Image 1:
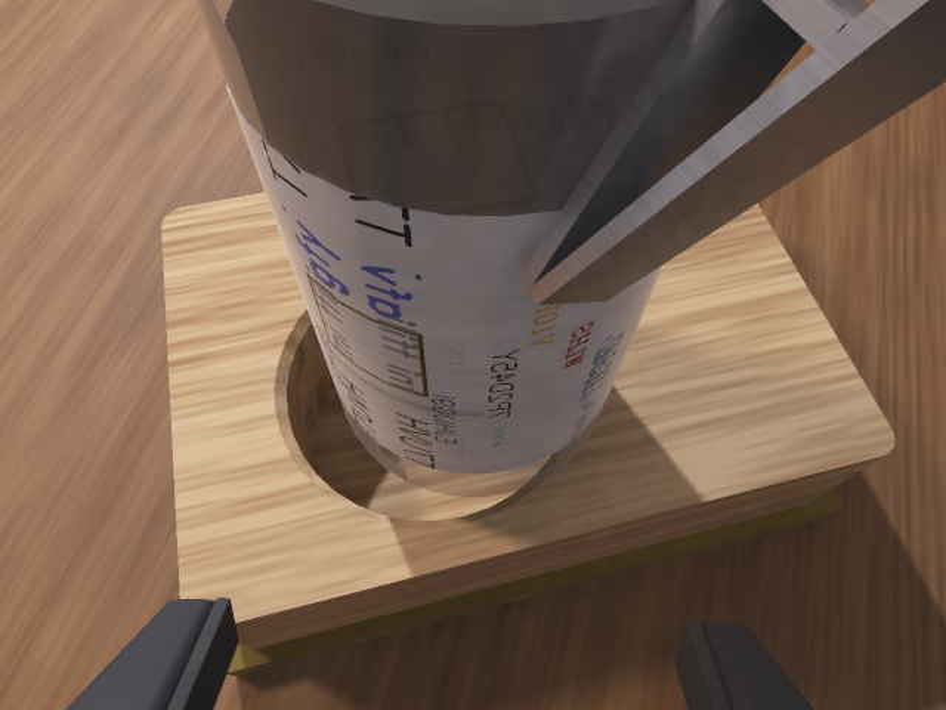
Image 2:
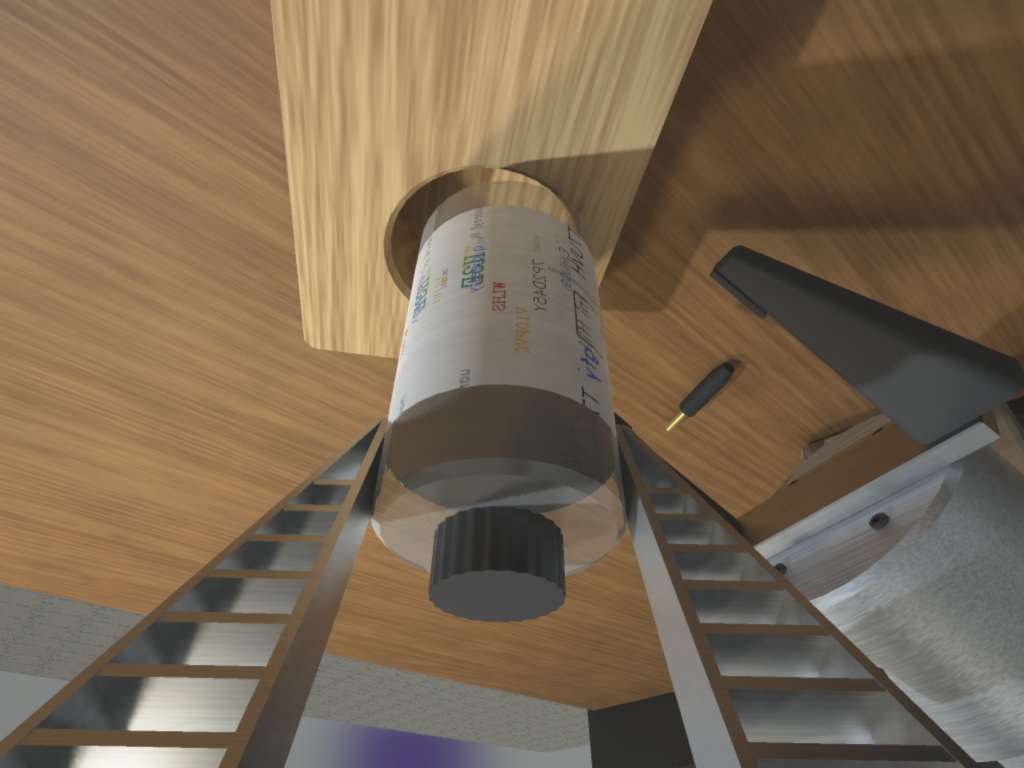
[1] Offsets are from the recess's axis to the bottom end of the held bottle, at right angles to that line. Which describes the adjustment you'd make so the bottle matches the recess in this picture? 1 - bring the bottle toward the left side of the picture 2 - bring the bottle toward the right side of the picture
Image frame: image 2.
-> 1
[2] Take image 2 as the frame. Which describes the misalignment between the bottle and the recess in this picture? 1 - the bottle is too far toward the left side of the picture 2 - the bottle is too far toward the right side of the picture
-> 2
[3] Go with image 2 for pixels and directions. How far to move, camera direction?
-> 6.8 mm away from the camera.
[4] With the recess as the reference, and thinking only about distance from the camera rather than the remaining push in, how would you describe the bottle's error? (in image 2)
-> Closer to the camera than the target
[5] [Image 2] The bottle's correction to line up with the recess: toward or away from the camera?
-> Away
